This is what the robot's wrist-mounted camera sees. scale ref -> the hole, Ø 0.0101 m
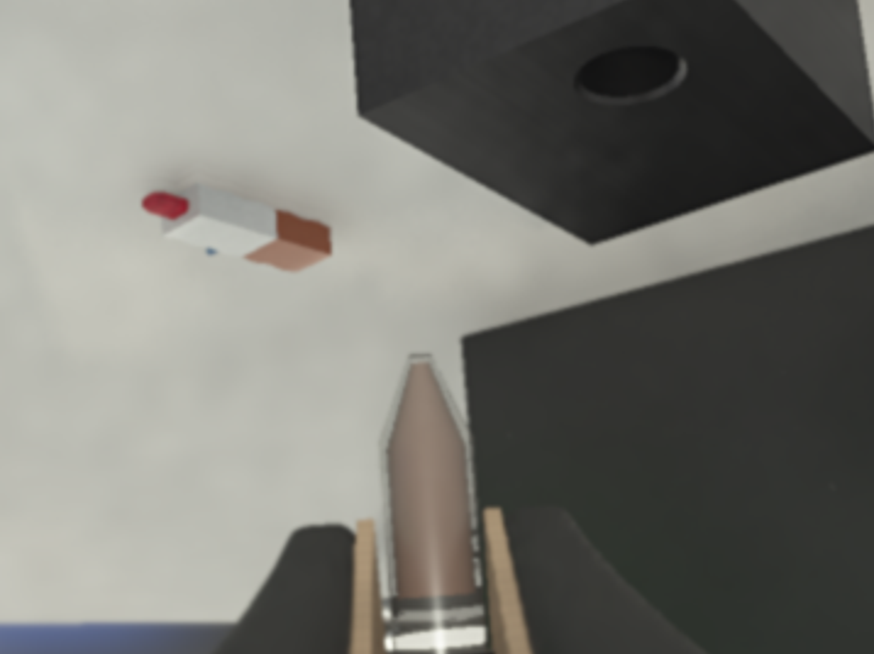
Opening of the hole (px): (629, 76)
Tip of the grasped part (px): (419, 355)
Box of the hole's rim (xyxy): [579, 49, 680, 102]
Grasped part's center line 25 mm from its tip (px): (438, 630)
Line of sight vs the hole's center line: 61.5°
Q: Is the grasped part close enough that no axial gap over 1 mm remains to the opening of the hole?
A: No
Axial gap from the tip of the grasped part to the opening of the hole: 28.1 mm
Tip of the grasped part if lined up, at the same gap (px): (660, 349)
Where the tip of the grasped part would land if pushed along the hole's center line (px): (397, 72)
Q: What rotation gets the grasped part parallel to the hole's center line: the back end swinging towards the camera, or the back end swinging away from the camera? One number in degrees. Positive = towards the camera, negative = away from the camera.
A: 8.2
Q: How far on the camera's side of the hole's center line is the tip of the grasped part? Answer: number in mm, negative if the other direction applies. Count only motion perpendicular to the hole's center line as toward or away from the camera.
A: 5.4
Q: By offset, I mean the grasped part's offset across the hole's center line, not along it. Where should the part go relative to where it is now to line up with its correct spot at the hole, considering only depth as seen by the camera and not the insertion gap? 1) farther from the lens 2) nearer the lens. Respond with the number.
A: 1
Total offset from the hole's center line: 22.9 mm
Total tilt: 8.3°
